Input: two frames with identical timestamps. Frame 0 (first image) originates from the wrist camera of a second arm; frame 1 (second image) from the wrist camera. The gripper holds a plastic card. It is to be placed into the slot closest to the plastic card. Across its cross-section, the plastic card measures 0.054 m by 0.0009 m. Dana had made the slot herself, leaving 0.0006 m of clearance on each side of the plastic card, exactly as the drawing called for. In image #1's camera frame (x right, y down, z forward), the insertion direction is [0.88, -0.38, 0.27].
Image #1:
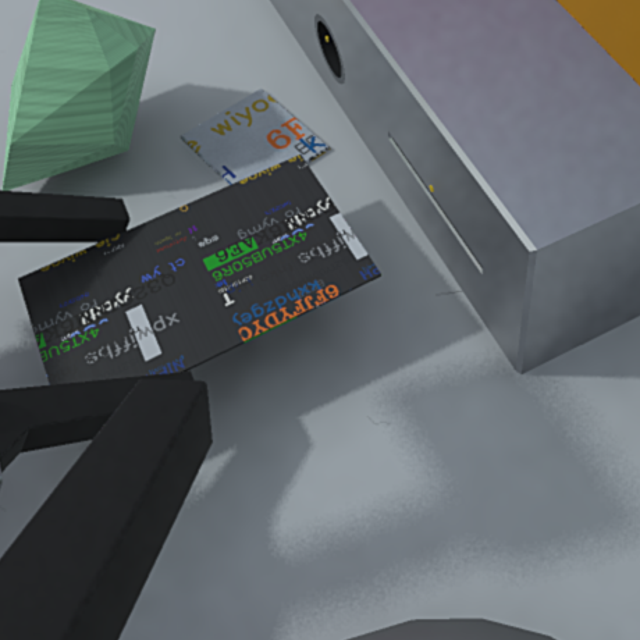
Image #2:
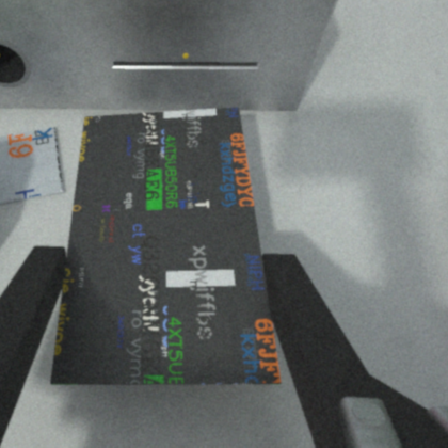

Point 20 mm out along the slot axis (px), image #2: (186, 101)
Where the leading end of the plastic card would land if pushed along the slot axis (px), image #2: (161, 66)
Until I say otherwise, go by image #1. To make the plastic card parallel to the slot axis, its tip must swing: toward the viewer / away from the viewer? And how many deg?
1° away
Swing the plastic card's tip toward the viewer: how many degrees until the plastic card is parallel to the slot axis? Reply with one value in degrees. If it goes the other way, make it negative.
-1
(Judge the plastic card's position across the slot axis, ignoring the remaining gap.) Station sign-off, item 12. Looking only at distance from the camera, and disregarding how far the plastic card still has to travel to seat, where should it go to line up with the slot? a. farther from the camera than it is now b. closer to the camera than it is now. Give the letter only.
b
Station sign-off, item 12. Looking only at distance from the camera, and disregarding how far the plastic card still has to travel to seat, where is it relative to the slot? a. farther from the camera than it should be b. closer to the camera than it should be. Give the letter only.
a
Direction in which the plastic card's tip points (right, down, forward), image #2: [0.01, -0.83, 0.56]
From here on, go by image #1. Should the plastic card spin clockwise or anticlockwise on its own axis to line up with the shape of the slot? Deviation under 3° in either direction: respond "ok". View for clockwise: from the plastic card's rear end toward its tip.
Clockwise
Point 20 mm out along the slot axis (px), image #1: (368, 225)
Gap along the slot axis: 25 mm
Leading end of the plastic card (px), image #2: (160, 112)
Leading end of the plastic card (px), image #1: (338, 211)
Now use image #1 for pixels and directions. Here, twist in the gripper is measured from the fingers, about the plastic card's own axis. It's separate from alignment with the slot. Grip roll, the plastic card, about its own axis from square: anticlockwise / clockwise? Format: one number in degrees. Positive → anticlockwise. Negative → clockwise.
5
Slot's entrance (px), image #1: (432, 198)
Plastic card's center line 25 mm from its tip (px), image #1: (257, 248)
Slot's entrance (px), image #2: (185, 65)
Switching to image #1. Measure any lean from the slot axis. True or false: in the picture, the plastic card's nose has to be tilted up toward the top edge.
False
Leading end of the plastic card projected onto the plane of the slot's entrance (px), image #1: (417, 178)
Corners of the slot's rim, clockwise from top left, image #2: (113, 62), (257, 63), (256, 68), (114, 67)
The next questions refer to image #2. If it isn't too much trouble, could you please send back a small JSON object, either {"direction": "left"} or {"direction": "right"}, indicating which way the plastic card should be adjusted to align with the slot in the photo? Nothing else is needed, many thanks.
{"direction": "right"}
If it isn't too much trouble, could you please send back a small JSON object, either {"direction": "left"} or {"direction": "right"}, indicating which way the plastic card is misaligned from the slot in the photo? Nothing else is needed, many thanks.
{"direction": "left"}
